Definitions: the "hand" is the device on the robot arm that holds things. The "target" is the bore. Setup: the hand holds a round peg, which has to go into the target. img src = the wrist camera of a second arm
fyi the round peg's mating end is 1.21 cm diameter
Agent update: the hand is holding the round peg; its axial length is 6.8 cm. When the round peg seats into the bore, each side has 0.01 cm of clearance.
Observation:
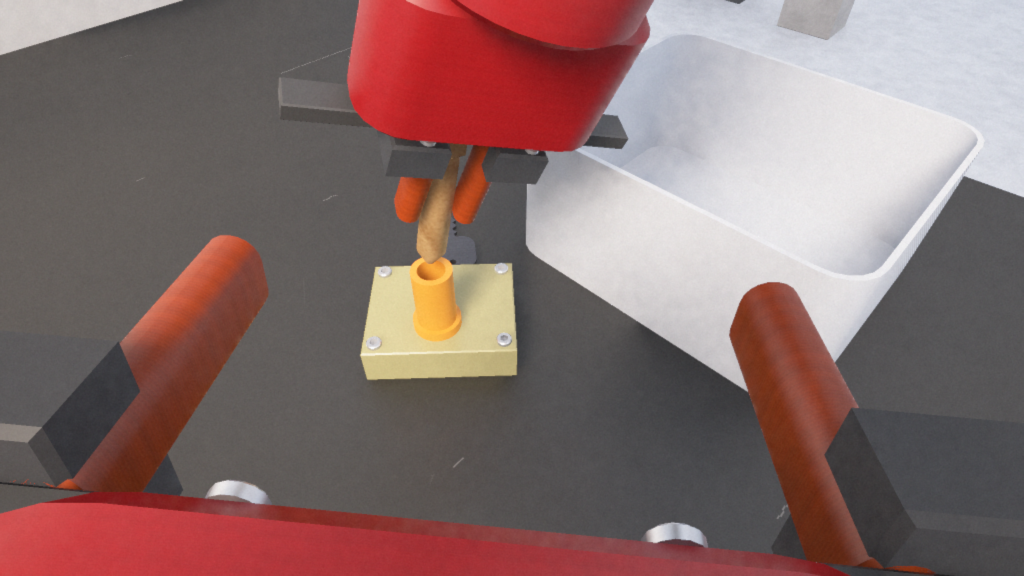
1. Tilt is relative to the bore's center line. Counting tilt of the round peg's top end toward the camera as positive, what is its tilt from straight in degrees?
3°
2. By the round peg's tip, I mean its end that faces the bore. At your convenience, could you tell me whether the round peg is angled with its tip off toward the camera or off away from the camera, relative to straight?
Away
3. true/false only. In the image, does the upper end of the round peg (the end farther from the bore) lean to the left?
false
